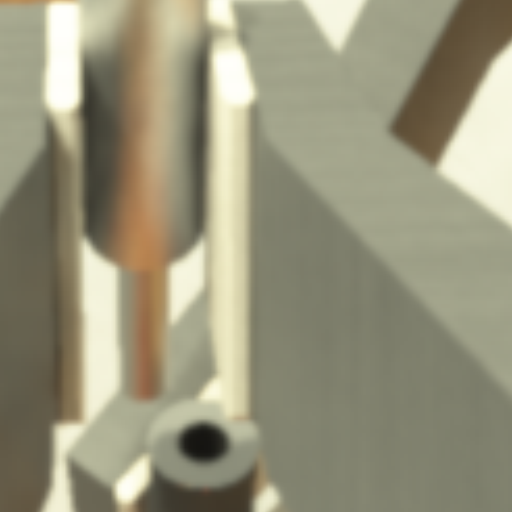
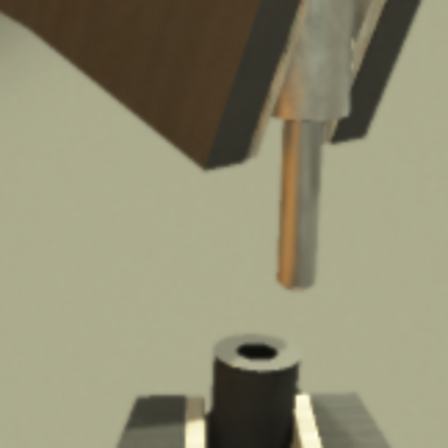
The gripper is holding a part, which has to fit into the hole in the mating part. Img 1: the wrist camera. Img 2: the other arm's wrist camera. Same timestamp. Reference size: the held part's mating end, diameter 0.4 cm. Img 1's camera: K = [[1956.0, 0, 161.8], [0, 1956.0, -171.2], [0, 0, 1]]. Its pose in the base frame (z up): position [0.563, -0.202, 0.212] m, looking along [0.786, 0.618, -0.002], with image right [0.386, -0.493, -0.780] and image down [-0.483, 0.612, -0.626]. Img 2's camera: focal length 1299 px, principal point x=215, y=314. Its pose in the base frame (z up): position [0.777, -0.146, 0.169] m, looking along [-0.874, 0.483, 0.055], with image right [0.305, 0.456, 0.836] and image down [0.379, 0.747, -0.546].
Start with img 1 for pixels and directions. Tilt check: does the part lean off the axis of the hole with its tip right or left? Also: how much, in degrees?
0.0°

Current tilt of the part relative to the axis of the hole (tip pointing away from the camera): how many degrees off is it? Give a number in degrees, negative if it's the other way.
3.2

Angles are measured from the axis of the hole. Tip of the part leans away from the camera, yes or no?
Yes

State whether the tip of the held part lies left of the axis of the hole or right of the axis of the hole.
left

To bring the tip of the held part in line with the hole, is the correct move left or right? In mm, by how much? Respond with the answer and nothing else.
right, 4.8 mm
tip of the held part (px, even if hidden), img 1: x=143, y=386
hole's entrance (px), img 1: x=203, y=442
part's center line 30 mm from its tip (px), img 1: x=143, y=103
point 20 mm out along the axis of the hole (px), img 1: x=207, y=258
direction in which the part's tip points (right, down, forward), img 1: [0.00, 0.82, 0.57]
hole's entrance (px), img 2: x=257, y=352
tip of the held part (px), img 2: x=296, y=286
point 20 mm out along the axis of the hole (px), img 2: x=271, y=162
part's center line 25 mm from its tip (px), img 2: x=306, y=39
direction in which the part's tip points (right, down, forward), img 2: [-0.02, 0.94, 0.34]
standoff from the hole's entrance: 6.2 mm
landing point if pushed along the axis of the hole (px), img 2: x=291, y=342
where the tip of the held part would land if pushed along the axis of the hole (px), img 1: x=143, y=441
